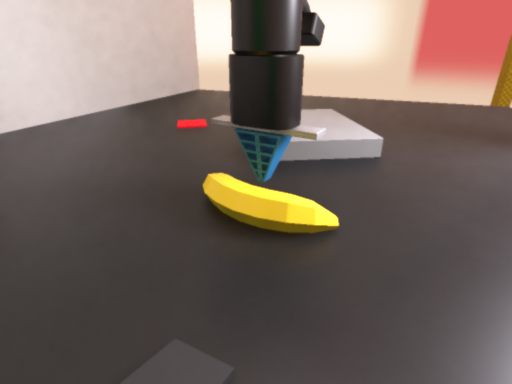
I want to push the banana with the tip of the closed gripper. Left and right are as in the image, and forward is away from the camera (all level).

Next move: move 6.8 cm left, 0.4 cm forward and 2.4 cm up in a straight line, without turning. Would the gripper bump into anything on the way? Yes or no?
No
